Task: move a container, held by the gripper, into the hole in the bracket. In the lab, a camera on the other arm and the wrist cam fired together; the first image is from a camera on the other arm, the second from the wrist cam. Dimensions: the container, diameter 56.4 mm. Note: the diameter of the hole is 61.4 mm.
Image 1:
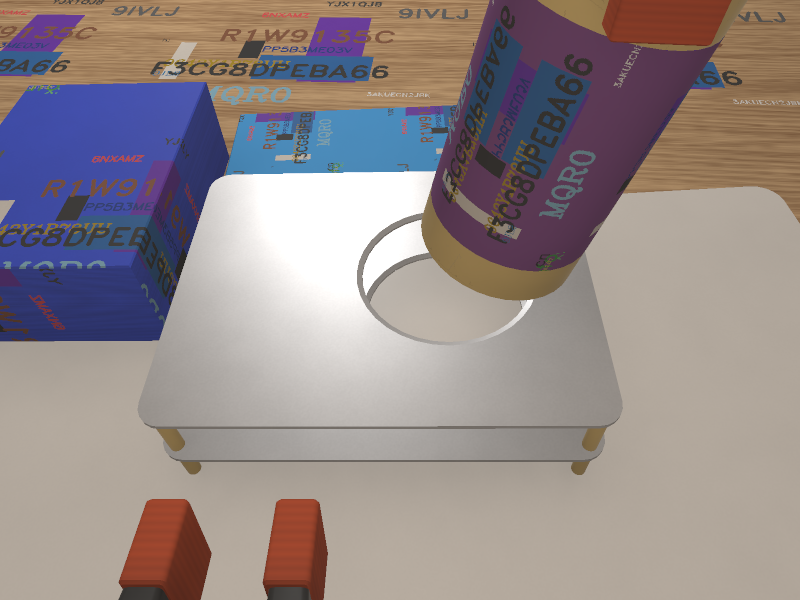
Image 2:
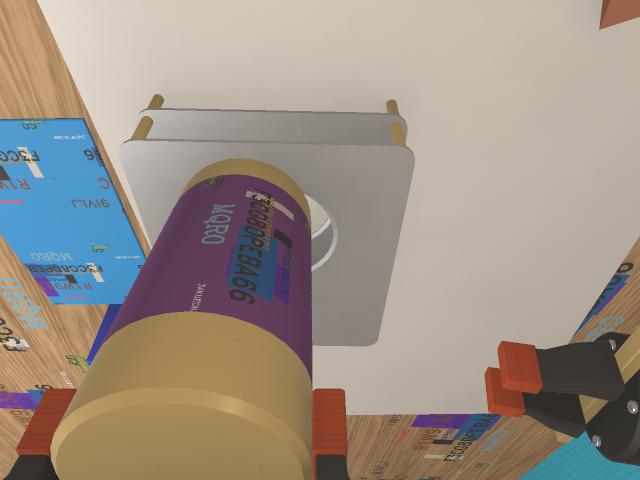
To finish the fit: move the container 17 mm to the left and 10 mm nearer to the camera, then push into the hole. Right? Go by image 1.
No. Tilt the container's back end 13° to the left, pivoting on its leading end. Then make that move, and slide it straight in.
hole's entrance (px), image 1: (446, 271)
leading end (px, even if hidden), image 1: (495, 241)
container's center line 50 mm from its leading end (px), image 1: (549, 127)
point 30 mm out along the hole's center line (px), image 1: (449, 209)
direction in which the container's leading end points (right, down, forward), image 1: [-0.19, 0.60, 0.77]
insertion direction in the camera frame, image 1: [0.03, 0.63, 0.77]
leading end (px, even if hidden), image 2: (246, 217)
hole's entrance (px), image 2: (268, 235)
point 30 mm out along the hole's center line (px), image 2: (262, 285)
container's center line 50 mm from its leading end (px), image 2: (228, 291)
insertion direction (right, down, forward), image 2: [0.01, -0.72, 0.70]
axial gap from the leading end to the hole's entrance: 7 mm
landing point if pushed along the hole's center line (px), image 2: (247, 207)
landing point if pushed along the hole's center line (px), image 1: (494, 254)

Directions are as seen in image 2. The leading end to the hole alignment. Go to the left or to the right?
right

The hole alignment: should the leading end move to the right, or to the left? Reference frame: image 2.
right

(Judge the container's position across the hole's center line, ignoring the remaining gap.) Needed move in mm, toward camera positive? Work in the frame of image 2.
-16 mm

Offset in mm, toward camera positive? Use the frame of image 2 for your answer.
16 mm
